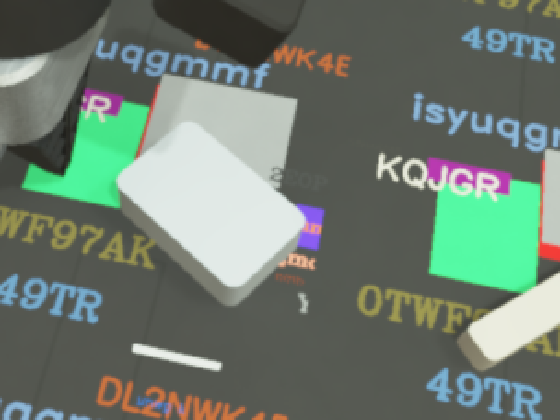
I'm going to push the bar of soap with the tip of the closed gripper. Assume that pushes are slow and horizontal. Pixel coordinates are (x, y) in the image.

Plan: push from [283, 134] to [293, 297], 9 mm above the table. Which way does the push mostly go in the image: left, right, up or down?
down

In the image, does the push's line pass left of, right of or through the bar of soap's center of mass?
Right of it

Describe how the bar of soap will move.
It slides, and turns clockwise by about 25° (seen from above).
